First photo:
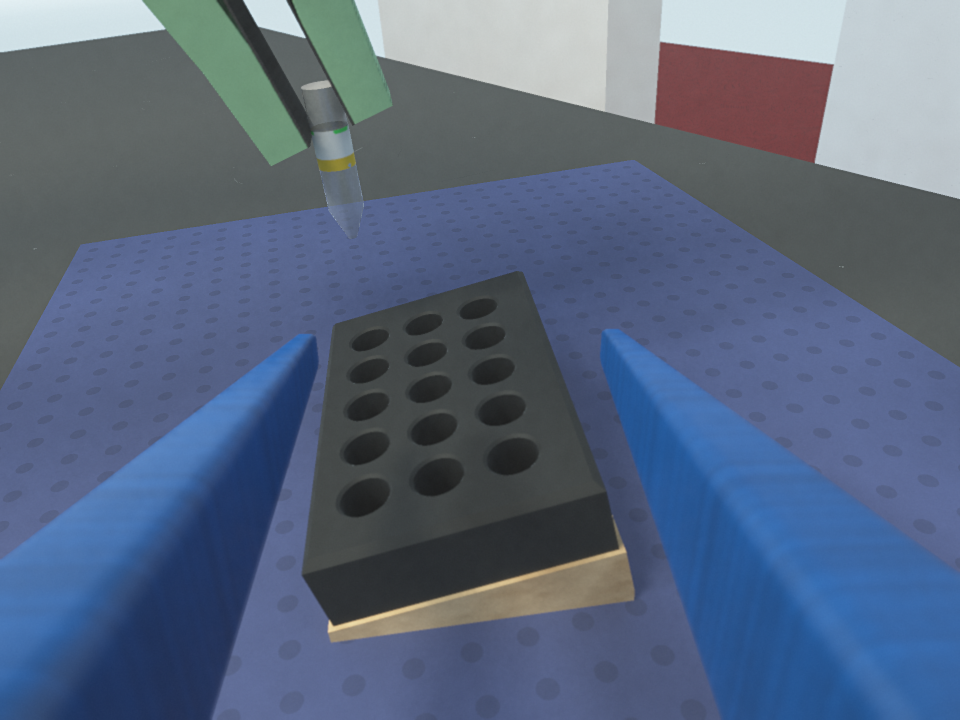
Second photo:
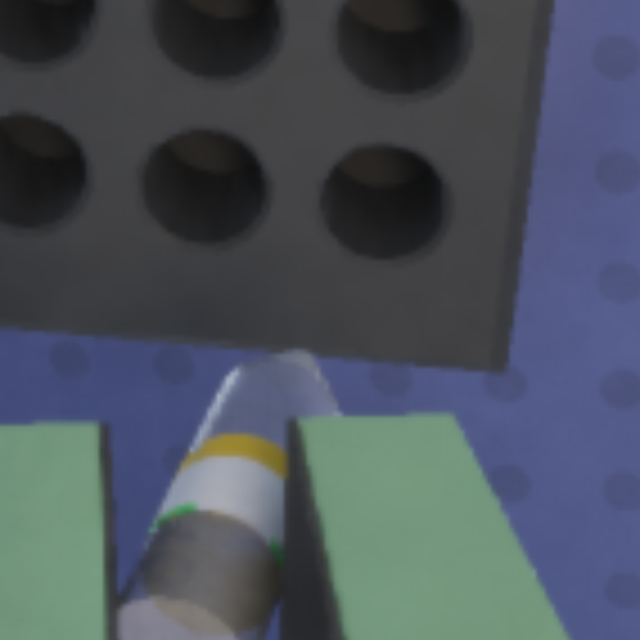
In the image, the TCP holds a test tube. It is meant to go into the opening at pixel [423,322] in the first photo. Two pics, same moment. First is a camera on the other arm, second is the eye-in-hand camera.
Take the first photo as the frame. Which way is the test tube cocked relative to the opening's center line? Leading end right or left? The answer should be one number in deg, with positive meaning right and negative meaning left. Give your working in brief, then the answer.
Leading end at (352, 237)
30 mm back along its center line: (328, 122)
If it were straight, that would be at (309, 126)
The difference has a component of 19.2 px right
At about 4.14 px/mm, that's 19.2 / 4.14 = 4.6 mm
Its tail end leans asin(4.6 / 30) = 9° that way, so its leading end points left
Answer: -9
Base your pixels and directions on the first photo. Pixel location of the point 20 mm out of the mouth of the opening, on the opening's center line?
(401, 262)
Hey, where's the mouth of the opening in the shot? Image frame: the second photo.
(202, 190)
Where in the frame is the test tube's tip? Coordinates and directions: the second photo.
(299, 362)
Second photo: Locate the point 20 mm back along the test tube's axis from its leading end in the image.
(242, 499)
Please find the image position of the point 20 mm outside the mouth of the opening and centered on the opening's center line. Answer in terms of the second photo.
(182, 288)
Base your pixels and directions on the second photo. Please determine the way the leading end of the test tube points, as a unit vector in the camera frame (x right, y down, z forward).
[0.22, -0.33, 0.92]
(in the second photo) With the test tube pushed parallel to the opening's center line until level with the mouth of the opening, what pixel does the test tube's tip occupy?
(313, 198)
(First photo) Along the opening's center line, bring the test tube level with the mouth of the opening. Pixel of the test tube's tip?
(390, 332)
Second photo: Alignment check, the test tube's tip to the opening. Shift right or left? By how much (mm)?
10.0 mm left
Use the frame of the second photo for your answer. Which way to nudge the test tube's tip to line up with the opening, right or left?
left
